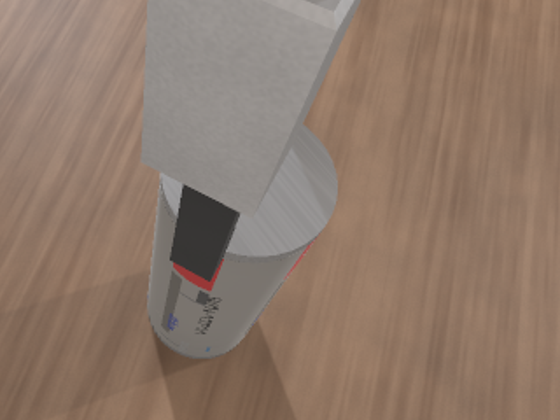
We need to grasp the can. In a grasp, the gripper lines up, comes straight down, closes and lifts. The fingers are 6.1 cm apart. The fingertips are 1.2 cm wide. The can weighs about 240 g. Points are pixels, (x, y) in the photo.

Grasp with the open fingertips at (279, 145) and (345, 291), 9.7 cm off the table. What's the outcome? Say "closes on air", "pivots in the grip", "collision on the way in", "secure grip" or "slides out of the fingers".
slides out of the fingers
